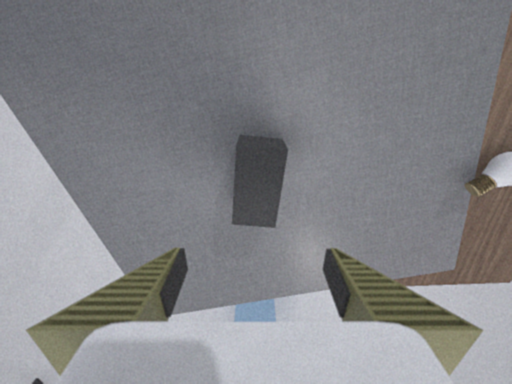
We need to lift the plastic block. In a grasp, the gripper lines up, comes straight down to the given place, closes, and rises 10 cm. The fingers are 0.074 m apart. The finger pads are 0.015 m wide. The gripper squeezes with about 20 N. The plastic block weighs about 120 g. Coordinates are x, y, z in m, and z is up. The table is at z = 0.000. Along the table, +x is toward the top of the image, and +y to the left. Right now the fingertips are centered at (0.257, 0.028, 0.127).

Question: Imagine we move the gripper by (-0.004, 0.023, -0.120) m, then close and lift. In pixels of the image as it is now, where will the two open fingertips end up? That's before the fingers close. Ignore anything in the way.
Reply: (197, 178) and (268, 178)

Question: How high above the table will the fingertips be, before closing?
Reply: 0.008 m

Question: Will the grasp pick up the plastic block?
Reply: No.

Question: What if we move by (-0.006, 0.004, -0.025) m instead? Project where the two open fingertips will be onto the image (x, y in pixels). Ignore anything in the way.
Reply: (192, 238) and (305, 238)

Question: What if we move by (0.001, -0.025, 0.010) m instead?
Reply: (232, 271) and (380, 271)

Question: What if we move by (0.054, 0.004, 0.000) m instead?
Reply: (160, 162) and (332, 162)

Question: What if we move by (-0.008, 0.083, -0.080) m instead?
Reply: (119, 200) and (203, 200)

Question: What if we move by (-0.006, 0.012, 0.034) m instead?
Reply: (136, 328) and (315, 328)

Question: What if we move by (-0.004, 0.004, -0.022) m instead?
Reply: (190, 237) and (306, 238)

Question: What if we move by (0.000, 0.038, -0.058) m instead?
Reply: (158, 205) and (253, 205)

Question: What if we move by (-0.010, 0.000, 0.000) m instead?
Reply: (189, 271) and (321, 272)
